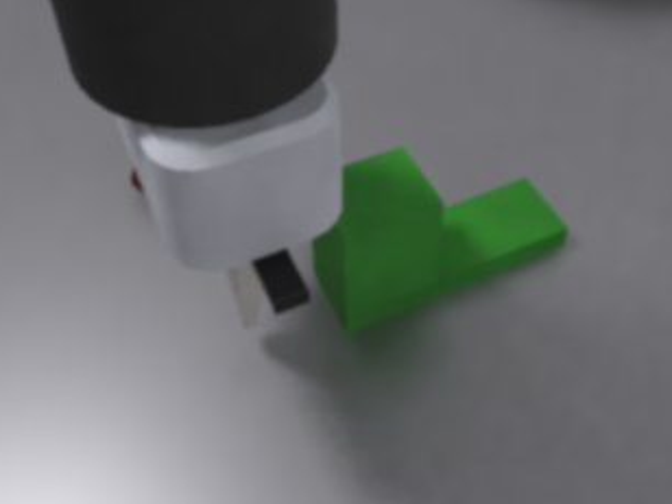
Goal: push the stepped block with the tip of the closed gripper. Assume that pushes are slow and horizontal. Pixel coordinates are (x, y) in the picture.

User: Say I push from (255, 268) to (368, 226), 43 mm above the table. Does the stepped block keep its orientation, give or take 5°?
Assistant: Yes.
